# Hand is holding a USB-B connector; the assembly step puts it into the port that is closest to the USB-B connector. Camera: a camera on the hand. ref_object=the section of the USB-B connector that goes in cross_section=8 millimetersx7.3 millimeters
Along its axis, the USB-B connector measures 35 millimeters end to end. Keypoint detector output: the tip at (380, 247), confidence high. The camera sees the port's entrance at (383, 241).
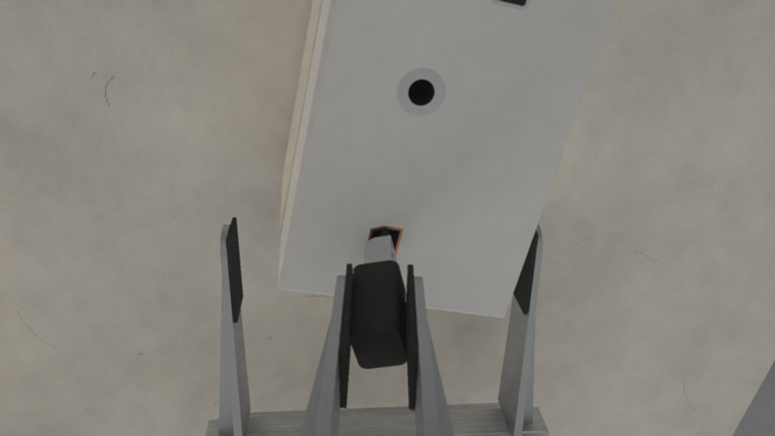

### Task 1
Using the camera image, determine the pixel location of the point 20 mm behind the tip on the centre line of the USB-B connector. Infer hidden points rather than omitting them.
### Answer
(379, 302)
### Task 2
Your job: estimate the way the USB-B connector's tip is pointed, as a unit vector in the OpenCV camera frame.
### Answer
[0.01, -0.65, 0.76]
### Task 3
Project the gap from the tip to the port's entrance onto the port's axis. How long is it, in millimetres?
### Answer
3 mm
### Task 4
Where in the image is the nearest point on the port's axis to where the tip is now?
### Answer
(384, 246)
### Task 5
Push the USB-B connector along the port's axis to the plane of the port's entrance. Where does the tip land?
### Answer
(379, 243)
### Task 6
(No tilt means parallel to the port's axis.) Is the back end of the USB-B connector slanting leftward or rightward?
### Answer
It slants leftward.
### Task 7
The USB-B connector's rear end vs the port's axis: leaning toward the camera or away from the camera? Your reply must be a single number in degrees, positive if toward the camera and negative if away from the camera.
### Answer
-13
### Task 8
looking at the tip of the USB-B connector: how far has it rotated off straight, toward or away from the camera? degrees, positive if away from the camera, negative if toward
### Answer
-13°
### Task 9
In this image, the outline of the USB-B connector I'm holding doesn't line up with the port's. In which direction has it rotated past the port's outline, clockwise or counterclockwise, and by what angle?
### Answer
Counterclockwise, 25°.
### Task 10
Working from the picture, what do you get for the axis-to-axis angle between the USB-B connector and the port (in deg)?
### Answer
17 deg
